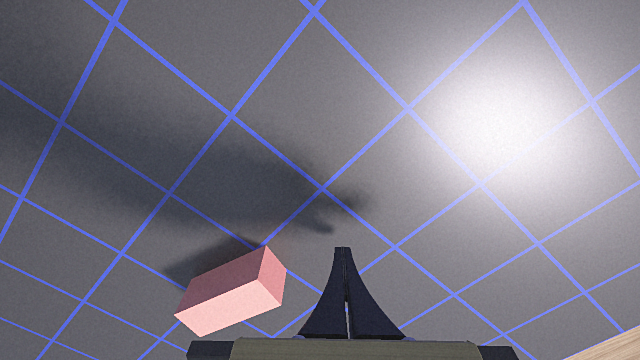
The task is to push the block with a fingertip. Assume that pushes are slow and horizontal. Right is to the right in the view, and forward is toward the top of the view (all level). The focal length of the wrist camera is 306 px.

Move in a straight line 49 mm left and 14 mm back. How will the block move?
It slides, and turns counterclockwise by about 15° (seen from above).

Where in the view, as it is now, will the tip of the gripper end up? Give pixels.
(248, 269)

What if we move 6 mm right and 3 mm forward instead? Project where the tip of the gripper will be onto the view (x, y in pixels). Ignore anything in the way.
(354, 245)
